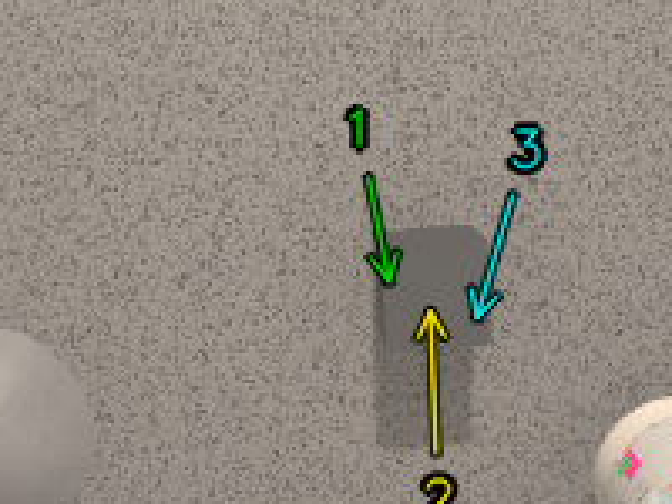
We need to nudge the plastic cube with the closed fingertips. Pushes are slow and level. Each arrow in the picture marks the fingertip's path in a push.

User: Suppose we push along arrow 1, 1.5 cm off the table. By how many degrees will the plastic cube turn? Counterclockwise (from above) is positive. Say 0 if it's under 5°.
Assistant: 21

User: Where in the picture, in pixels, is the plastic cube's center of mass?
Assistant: (430, 286)

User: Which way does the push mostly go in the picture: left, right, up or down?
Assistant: down

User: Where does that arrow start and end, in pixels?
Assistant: From (368, 176) to (389, 281)
